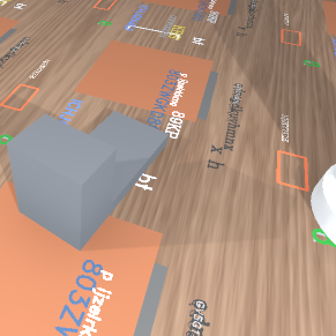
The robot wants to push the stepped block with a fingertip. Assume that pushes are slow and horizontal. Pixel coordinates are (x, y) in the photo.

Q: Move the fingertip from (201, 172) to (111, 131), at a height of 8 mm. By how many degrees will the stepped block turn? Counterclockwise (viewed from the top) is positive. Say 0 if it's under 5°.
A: 34
